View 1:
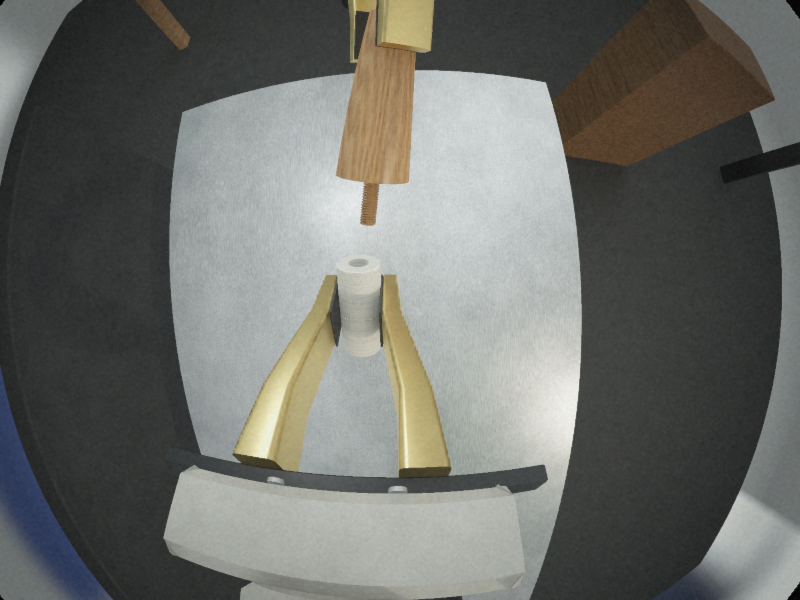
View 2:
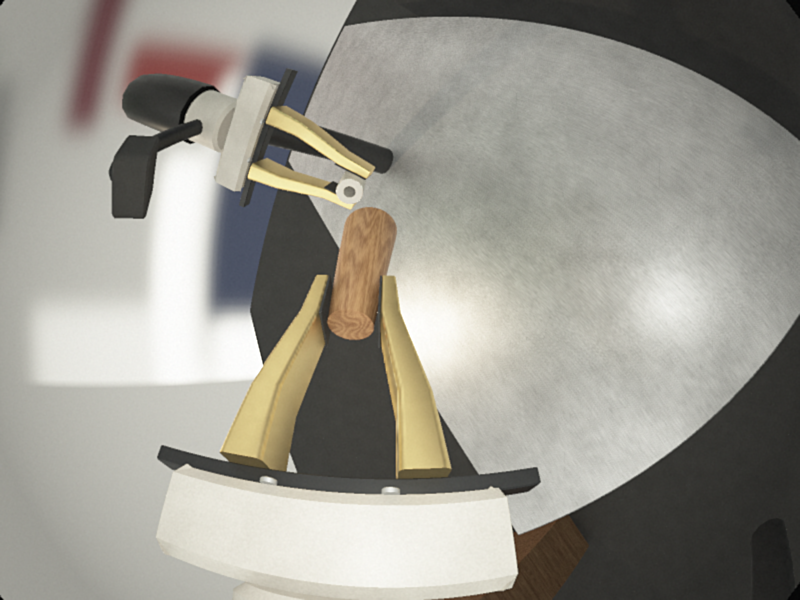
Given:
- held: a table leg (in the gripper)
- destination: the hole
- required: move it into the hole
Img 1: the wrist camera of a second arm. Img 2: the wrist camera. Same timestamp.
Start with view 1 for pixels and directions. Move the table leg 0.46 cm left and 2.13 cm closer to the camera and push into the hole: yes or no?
No. Tilt the table leg's tail end 6 deg left, pivoting on its tip. Then make that move, and guide it straight in.
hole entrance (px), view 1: (358, 262)
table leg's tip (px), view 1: (367, 223)
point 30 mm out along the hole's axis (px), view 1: (356, 194)
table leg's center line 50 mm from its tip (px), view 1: (379, 119)
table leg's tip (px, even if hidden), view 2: (374, 213)
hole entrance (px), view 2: (349, 191)
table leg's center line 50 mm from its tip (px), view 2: (364, 255)
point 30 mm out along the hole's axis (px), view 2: (343, 208)
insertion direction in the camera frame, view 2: [-0.01, -0.64, 0.77]
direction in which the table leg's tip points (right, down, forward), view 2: [0.05, -0.71, 0.71]
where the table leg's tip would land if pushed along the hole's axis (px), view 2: (375, 207)
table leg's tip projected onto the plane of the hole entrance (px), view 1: (368, 245)
